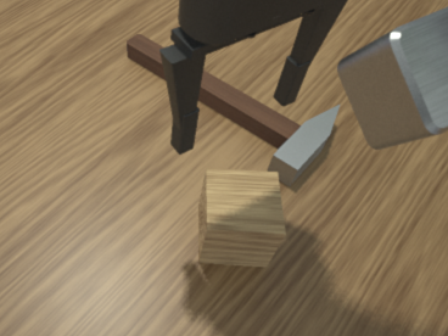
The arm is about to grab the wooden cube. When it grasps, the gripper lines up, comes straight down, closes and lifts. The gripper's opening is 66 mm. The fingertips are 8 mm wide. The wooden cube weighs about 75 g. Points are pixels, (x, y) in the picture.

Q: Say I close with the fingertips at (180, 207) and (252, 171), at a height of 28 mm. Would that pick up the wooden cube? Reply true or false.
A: false
